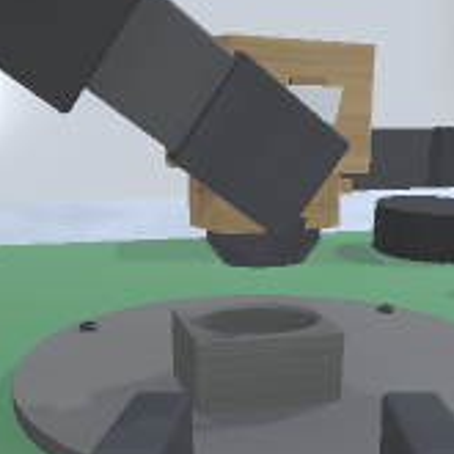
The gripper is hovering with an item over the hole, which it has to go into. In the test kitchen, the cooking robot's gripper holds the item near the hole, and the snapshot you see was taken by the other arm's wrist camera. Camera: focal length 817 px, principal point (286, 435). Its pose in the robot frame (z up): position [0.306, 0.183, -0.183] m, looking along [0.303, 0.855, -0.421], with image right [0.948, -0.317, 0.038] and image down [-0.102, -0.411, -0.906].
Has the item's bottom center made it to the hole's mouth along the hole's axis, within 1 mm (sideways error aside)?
no
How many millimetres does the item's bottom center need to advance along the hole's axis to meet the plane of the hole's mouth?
14.2 mm
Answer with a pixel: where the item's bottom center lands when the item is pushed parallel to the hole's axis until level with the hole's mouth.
(263, 313)
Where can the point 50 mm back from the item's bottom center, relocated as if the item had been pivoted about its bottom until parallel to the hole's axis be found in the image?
(269, 53)
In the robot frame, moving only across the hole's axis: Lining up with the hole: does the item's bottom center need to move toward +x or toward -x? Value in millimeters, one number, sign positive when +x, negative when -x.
-3.2
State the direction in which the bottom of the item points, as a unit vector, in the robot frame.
[0.00, -0.06, -1.00]
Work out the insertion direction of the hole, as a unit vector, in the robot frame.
[0.00, 0.00, -1.00]
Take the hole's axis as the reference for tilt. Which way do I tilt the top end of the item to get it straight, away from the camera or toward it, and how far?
Toward the camera, 3 degrees
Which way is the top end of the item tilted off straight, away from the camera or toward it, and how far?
Away from the camera, 3 degrees
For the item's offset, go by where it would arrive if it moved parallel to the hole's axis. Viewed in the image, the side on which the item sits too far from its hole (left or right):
Right
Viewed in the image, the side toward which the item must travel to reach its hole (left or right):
Left
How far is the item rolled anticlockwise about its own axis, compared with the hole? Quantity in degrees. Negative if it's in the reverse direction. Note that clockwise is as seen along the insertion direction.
13
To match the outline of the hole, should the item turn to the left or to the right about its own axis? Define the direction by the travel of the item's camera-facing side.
left
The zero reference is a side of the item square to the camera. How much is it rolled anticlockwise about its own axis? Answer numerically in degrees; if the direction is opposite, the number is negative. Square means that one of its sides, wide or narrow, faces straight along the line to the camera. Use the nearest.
30
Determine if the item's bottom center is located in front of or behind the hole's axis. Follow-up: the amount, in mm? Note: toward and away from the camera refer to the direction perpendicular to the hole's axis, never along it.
Hard to tell from this view: probably between 1.0 mm behind and 12.0 mm behind. I'd look again from closer, or from another side.
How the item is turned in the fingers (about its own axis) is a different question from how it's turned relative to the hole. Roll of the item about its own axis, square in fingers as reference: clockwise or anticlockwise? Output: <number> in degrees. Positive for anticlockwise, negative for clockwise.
13
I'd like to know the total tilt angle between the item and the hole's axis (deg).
4 degrees
